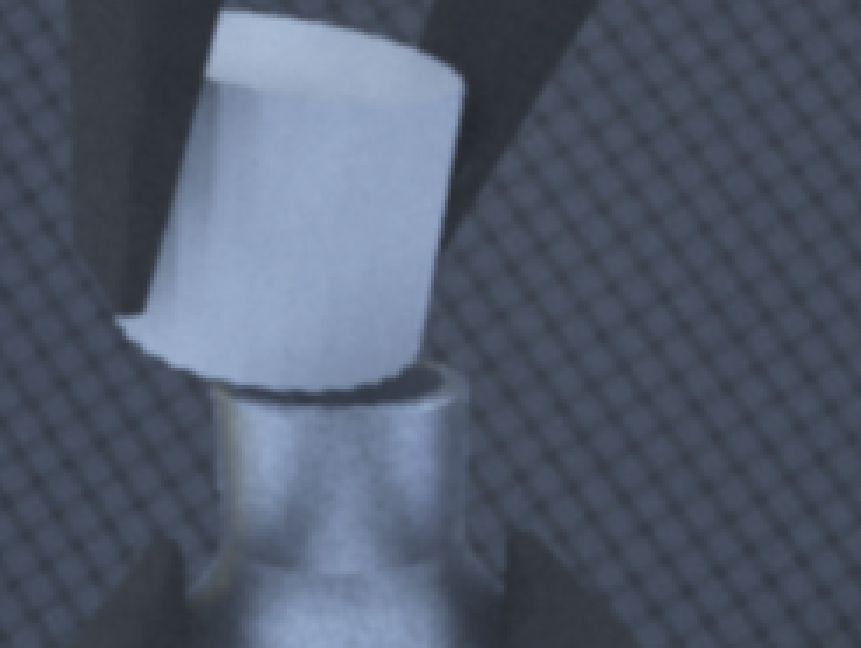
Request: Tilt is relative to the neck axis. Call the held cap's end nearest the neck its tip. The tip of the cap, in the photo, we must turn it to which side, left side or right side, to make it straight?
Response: right
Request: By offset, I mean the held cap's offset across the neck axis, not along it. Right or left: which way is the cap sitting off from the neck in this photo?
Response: left
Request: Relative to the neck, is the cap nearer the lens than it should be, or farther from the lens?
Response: Farther
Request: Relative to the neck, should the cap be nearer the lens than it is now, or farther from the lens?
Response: Nearer
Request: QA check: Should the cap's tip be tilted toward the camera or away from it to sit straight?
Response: The tip should be tilted 11.4° toward the camera.
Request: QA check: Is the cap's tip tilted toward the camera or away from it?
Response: The tip is tilted 11.4° away from the camera.
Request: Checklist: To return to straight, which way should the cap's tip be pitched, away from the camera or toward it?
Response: The tip should be pitched 11.4° toward the camera.
